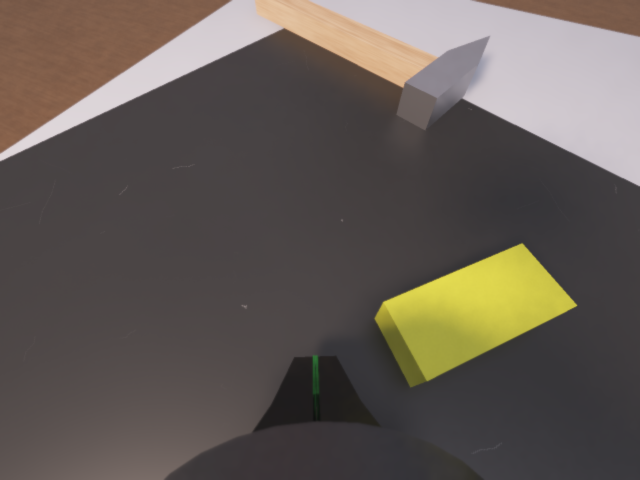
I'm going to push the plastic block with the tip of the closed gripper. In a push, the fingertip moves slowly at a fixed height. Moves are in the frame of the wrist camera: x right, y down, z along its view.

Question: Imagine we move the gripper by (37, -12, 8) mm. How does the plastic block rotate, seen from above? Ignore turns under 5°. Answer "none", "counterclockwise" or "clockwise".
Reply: none

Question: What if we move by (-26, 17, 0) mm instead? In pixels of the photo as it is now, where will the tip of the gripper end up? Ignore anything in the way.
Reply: (246, 418)

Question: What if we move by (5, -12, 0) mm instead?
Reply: (328, 340)
